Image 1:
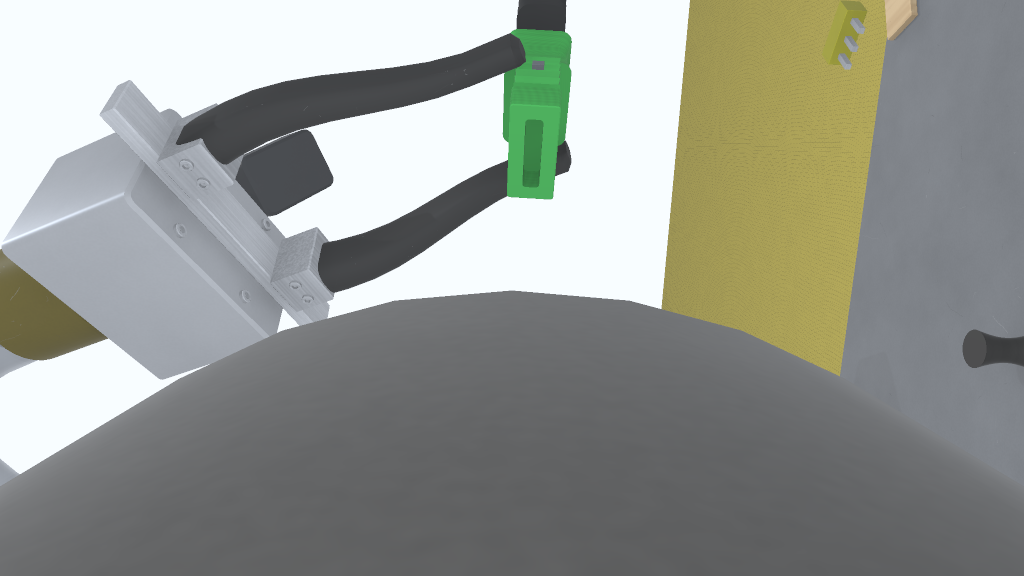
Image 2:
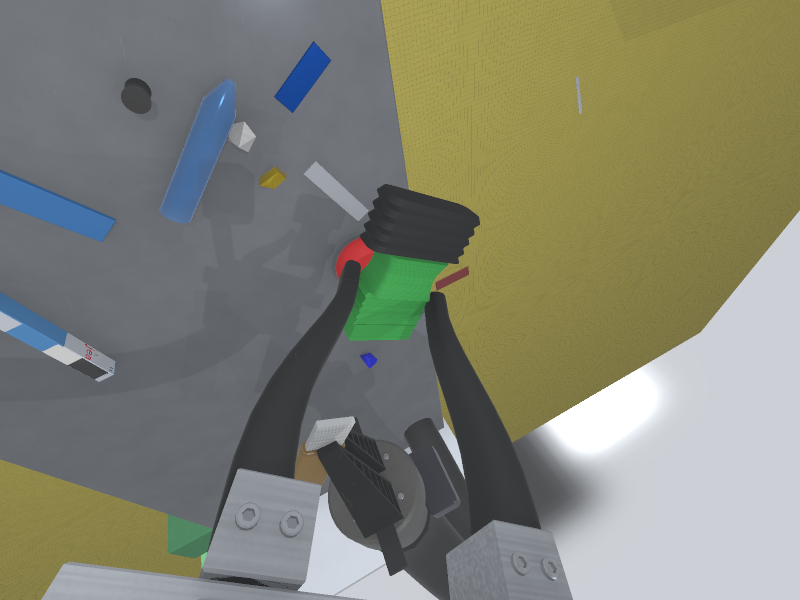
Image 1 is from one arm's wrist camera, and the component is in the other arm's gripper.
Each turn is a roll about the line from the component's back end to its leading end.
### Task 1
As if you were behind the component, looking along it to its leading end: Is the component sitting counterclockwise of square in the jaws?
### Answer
Yes
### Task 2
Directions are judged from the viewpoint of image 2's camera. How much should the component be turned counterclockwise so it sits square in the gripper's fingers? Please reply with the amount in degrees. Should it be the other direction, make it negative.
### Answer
-25
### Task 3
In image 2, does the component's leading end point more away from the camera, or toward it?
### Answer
Away
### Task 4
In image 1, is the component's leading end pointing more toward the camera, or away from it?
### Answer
Toward
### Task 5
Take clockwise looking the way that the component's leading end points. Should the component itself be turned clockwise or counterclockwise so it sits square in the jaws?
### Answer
Clockwise
